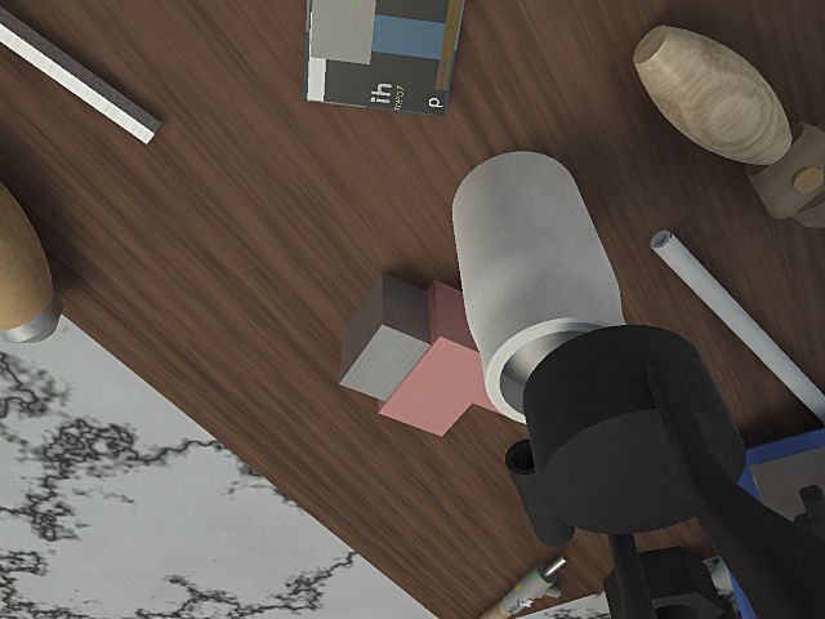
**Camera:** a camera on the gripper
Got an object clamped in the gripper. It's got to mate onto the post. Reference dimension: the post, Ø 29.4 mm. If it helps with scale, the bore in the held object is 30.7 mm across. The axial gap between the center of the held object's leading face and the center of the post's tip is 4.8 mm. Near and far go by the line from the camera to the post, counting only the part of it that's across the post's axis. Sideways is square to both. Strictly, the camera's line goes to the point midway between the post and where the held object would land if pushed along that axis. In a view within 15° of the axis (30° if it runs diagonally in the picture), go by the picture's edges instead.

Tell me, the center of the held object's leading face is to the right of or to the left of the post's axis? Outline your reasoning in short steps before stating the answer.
Leading end at (612, 391), post at (562, 378)
Gap along the axis ≈ 4.8 mm
Pushed straight on, it lands at (605, 373)
Its miss has a component of 43.3 px to the right
Scale that way ≈ 5.35 px/mm
Offset = 43.3 / 5.35 = 8.1 mm
Answer: Right
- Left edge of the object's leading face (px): (525, 414)
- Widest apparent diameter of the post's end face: 149 px
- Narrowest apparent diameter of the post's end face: 102 px
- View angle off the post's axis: 47°
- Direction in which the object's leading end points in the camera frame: [-0.03, -0.64, 0.77]
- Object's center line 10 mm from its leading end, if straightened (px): (626, 432)
